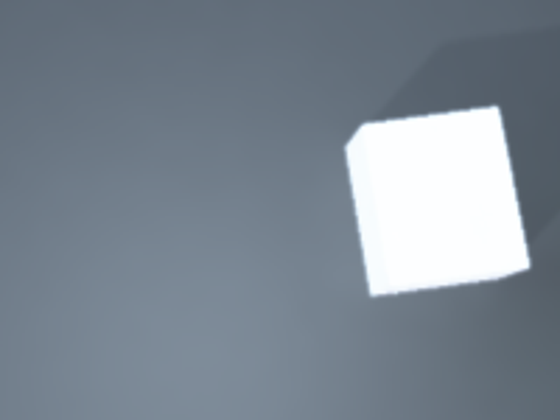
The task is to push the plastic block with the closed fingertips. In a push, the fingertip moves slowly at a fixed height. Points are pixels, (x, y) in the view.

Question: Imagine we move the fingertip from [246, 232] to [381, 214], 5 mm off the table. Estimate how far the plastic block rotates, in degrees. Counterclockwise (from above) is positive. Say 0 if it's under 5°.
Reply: 0
